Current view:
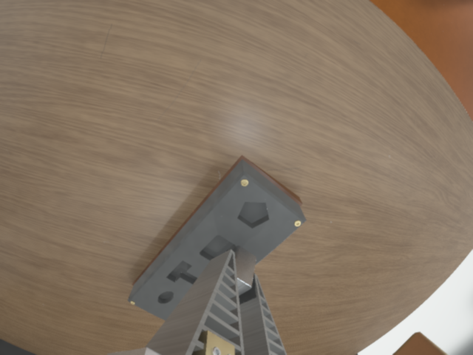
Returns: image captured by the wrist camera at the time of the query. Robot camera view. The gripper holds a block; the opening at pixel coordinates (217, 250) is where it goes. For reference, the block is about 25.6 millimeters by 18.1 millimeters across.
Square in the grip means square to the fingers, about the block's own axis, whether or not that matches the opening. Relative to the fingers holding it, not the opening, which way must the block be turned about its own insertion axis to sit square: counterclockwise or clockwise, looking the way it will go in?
Clockwise

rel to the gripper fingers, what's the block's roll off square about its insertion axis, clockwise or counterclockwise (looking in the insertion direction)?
counterclockwise

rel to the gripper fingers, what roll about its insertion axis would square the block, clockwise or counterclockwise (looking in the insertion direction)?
clockwise

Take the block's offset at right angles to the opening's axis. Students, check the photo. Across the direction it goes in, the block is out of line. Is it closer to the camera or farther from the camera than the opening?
Closer

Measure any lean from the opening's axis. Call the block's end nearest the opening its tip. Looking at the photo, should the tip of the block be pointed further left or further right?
It should be pointed further left.

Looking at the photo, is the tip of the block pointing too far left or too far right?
It's pointing too far right.

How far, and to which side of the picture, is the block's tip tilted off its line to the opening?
11° to the right

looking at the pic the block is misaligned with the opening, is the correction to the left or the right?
to the left
